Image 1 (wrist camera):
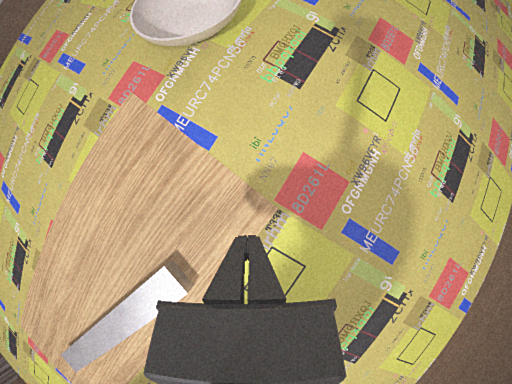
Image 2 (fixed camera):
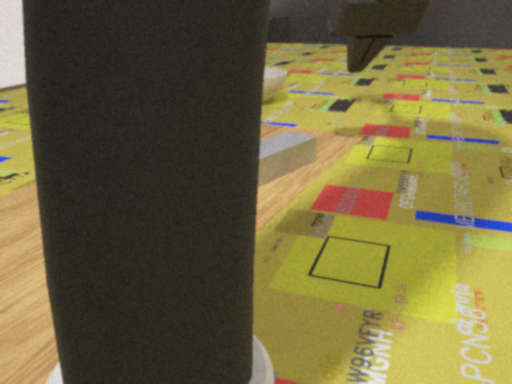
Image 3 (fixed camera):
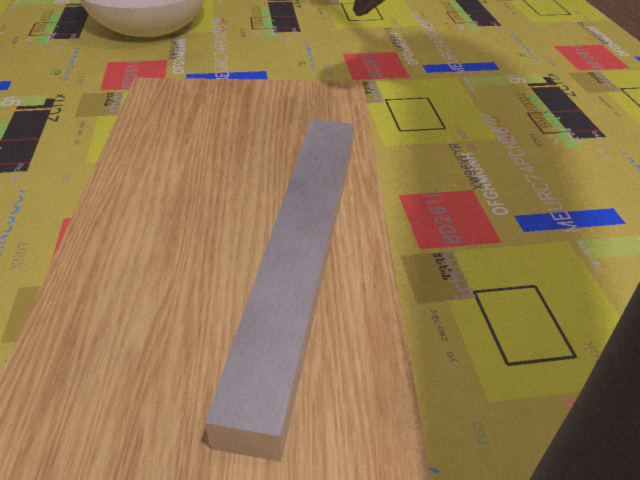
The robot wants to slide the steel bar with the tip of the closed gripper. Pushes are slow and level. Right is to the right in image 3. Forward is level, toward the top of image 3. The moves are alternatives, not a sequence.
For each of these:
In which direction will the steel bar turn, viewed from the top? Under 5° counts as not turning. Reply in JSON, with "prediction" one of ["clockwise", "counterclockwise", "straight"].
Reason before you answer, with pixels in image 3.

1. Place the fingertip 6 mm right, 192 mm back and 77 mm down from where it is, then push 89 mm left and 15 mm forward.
Center of mass: [300, 247]
Path: [374, 223] to [251, 206]
Looking along the push, its line passes 43 mm right of the center of mass.
Pushing on the right turns it counterclockwise.
Answer: {"prediction": "counterclockwise"}

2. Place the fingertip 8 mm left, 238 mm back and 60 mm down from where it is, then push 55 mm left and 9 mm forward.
Center of mass: [300, 247]
Path: [360, 252] to [274, 240]
Looking along the push, its line passes 5 mm left of the center of mass.
Pushing on the left turns it clockwise.
Answer: {"prediction": "clockwise"}

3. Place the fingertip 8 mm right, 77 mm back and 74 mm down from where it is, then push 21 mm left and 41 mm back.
Center of mass: [300, 247]
Path: [368, 132] to [345, 159]
Looking along the push, its line passes 20 mm right of the center of mass.
The fingertip meets that side 72° from head-on, so it slides along it, and the force ends up near the center of mass.
Answer: {"prediction": "straight"}
